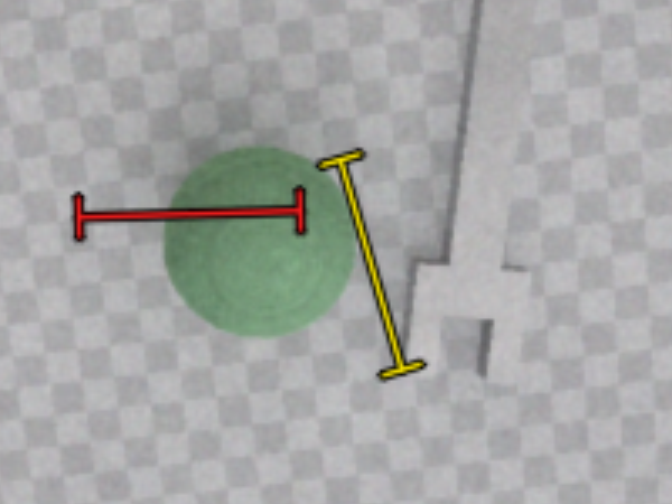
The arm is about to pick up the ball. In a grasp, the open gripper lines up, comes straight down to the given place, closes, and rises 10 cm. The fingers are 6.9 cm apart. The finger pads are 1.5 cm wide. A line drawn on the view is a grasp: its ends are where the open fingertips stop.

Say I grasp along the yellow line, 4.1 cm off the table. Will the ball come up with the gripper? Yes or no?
No
